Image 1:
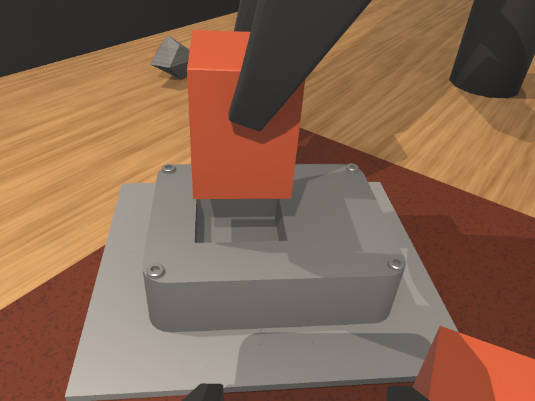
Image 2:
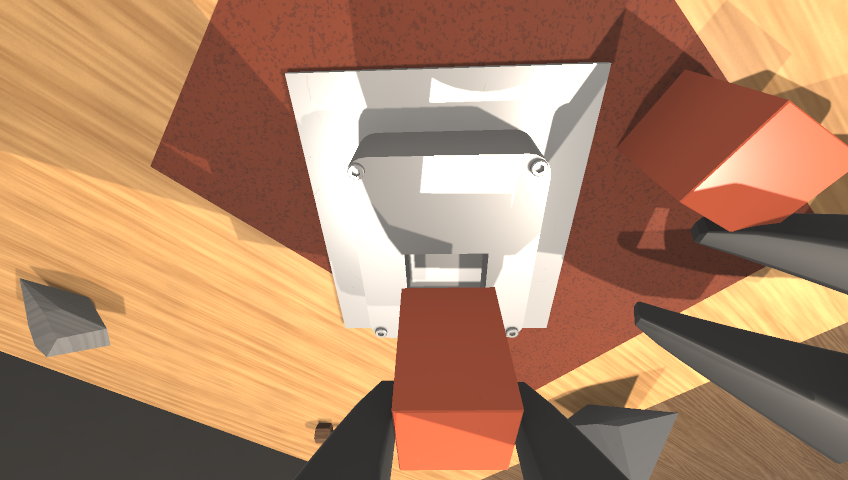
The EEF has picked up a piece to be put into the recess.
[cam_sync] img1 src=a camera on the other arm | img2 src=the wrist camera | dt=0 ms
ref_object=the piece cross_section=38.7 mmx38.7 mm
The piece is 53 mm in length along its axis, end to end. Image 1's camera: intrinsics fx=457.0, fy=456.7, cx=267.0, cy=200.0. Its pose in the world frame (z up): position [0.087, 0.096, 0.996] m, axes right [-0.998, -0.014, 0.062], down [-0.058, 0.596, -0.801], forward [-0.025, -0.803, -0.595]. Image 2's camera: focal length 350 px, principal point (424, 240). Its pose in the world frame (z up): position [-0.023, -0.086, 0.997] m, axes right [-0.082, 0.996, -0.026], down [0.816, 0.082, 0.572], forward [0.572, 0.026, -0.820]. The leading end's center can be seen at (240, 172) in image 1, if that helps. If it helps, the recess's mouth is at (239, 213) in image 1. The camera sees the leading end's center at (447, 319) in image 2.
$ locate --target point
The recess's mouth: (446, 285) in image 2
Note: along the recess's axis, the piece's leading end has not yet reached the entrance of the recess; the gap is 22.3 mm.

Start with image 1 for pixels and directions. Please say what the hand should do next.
It's lined up and straight, so push it straight in.
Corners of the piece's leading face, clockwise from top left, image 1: (197, 148), (279, 149), (289, 199), (194, 199)
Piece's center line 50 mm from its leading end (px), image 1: (244, 57)
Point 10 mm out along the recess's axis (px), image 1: (239, 195)
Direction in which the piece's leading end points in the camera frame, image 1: [-0.06, 0.79, 0.61]
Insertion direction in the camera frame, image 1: [-0.06, 0.80, 0.60]
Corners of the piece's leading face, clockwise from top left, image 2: (402, 288), (493, 287), (486, 345), (407, 346)
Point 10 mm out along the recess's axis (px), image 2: (446, 299)
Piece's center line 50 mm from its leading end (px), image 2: (454, 433)
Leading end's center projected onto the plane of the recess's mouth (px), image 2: (446, 285)
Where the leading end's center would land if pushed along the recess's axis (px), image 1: (239, 212)

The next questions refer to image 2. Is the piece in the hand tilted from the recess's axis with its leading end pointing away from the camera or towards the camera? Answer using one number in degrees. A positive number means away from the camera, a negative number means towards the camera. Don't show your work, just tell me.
0
